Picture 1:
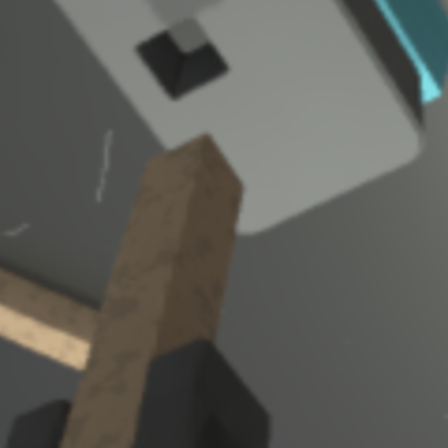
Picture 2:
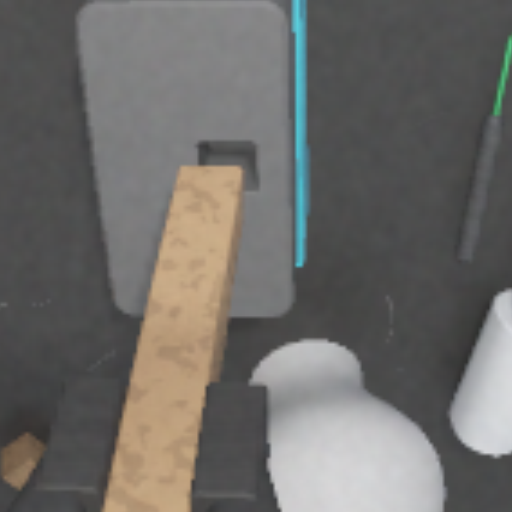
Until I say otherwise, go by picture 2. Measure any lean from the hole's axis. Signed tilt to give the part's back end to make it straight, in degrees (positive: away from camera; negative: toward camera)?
-2°
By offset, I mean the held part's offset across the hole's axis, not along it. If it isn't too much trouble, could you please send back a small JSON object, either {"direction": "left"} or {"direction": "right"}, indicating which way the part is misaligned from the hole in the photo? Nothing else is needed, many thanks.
{"direction": "left"}
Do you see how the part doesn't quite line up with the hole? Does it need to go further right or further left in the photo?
It needs to go further right.
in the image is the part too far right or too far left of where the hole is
too far left
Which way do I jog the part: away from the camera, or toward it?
away
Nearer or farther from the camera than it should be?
nearer
